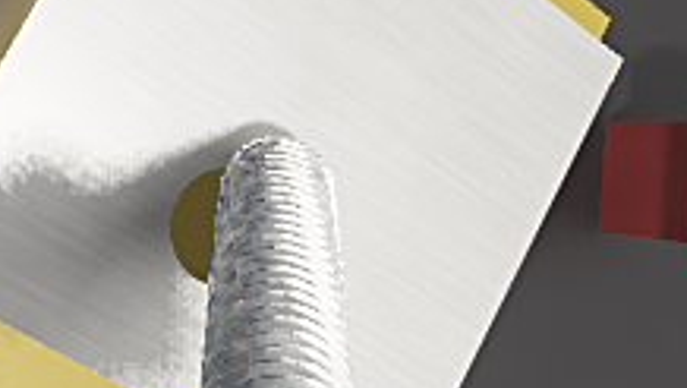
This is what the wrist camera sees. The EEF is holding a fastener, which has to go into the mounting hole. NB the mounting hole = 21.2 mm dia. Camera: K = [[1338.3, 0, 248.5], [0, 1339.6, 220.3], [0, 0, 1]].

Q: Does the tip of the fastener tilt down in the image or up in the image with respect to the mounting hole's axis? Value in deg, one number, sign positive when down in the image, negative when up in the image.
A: -22
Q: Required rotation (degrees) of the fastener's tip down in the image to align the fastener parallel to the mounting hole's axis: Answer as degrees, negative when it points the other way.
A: 22
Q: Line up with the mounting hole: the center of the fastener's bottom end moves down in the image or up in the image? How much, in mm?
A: 8.2 mm down
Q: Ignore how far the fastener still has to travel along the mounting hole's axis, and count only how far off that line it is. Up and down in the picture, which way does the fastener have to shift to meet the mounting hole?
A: Down
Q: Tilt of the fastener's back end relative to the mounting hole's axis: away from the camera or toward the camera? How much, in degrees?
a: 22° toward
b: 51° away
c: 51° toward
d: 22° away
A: a
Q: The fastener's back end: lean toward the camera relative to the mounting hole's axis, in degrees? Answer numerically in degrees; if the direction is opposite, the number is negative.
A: 22
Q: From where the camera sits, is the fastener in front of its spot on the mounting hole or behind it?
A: behind
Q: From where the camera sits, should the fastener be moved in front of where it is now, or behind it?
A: in front
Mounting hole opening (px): [226, 227]
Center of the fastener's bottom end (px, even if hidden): [276, 187]
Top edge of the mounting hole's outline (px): [235, 168]
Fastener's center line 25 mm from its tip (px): [276, 247]
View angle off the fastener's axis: 22°
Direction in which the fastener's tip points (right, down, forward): [0.02, -0.39, 0.92]
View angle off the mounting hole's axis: 24°
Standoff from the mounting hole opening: 6.8 mm
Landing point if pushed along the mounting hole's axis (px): [260, 185]
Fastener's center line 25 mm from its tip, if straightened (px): [345, 195]
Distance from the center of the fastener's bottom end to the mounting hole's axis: 9.8 mm
